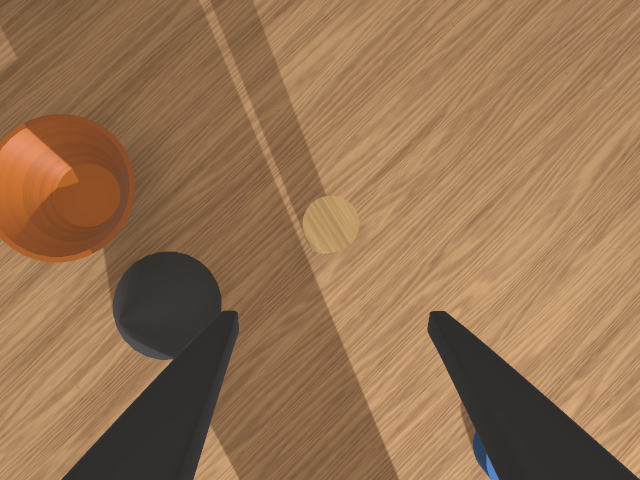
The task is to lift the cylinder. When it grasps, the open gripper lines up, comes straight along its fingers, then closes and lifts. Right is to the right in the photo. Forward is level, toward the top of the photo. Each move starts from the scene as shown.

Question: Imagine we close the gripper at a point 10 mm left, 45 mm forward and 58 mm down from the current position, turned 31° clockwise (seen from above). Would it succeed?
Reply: Yes.

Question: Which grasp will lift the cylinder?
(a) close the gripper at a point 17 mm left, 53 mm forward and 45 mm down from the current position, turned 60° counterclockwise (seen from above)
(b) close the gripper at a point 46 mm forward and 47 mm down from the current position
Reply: (b)

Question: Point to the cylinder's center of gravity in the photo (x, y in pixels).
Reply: (326, 231)

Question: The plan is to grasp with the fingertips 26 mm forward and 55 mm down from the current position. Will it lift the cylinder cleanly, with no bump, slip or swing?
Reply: No.

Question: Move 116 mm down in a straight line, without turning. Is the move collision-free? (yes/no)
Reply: yes

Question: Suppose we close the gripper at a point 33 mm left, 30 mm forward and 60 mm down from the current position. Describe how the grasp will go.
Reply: A finger hits the cylinder on the way in.

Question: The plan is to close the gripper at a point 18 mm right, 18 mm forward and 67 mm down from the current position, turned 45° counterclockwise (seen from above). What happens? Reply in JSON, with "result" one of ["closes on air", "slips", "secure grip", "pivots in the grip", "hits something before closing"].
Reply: {"result": "closes on air"}

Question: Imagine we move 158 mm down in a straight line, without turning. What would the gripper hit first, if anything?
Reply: The table

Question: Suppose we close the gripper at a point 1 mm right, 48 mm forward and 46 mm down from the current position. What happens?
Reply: It's held firmly, and lifts cleanly.

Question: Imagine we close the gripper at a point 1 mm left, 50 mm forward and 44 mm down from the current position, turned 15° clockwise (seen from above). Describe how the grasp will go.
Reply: It's held firmly, and lifts cleanly.

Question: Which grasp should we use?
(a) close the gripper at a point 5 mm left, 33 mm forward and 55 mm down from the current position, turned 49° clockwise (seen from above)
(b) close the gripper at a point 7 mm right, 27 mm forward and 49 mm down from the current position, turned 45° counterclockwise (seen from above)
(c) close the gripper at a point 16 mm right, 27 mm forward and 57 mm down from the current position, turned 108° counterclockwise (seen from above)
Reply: (a)

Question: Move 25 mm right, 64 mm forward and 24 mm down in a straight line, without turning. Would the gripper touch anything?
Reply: No.
